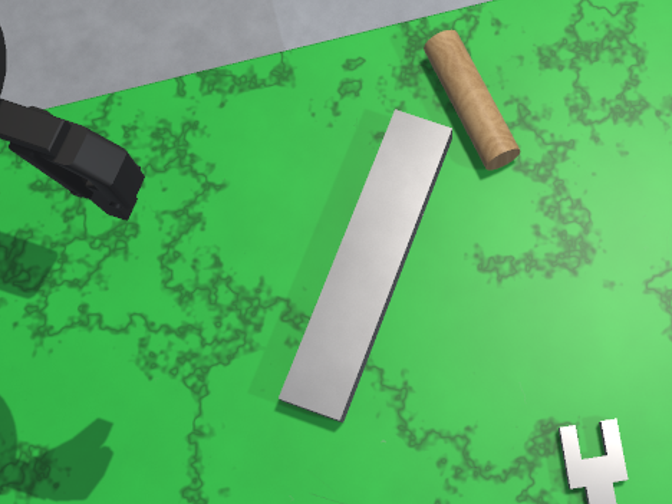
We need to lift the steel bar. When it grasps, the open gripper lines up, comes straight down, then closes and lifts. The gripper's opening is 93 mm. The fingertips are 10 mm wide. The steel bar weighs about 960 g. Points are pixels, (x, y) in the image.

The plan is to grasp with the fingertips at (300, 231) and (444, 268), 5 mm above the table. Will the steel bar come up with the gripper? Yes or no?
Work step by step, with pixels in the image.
Way in: clear.
The fingers overlap it by 11 mm from their tips.
Width at the pads: 38 mm
Once gripped, the pads press on it head-on.
Weight: about 960 g
Center of mass: (370, 261), 8 mm horizontally from the middle of where it's gripped
The pads can hold that.
Answer: Yes
